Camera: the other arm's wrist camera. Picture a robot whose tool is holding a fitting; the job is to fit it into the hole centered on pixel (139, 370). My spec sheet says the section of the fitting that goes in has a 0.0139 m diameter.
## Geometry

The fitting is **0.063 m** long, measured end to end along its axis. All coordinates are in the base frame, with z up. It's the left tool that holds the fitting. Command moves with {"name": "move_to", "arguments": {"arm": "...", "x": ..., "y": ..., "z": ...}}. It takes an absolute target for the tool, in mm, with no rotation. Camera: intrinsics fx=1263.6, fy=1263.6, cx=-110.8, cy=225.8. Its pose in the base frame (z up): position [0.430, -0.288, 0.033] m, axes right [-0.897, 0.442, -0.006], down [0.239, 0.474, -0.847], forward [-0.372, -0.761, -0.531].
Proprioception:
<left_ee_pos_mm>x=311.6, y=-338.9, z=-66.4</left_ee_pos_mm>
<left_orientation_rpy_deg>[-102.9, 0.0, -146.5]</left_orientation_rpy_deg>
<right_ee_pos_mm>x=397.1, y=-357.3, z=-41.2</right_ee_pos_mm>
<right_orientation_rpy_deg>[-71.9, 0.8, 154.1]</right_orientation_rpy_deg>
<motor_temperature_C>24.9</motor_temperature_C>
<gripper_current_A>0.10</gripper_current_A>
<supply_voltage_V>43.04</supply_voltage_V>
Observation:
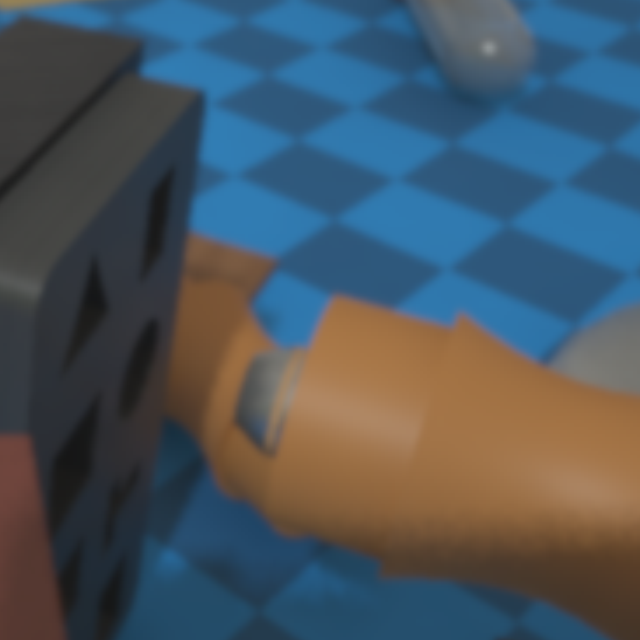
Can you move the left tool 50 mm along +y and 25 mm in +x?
{"name": "move_to", "arguments": {"arm": "left", "x": 336.6, "y": -288.9, "z": -66.4}}
